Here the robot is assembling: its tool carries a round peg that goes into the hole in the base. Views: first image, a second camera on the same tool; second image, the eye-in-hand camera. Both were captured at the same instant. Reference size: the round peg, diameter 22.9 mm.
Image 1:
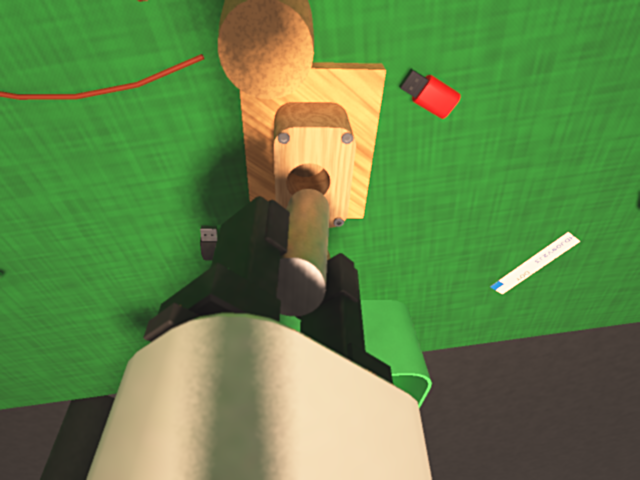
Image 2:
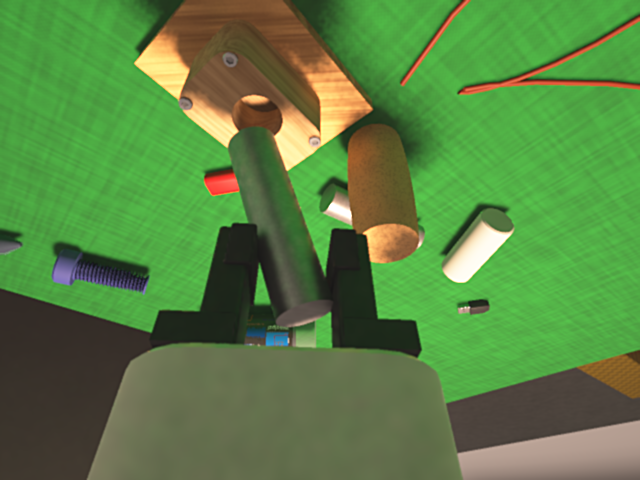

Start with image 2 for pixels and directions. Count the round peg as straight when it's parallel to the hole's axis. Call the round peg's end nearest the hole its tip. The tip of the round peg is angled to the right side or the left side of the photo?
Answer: It is angled to the left side.
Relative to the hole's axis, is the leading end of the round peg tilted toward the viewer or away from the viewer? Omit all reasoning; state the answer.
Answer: toward
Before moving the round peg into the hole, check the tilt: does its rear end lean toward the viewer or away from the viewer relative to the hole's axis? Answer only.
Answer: away
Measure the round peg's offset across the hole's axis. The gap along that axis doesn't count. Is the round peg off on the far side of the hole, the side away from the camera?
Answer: No
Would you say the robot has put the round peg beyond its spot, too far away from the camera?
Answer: No
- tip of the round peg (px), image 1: (308, 209)
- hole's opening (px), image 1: (308, 182)
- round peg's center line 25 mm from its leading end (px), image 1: (305, 225)
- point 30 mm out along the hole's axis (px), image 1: (311, 214)
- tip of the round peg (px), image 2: (252, 145)
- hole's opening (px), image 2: (257, 119)
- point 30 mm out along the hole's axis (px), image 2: (250, 156)
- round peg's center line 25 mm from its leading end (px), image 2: (265, 186)
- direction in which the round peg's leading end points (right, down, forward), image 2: [-0.31, -0.84, 0.45]
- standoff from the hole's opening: 24 mm
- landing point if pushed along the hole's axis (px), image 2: (257, 115)
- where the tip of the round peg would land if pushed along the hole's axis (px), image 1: (306, 184)
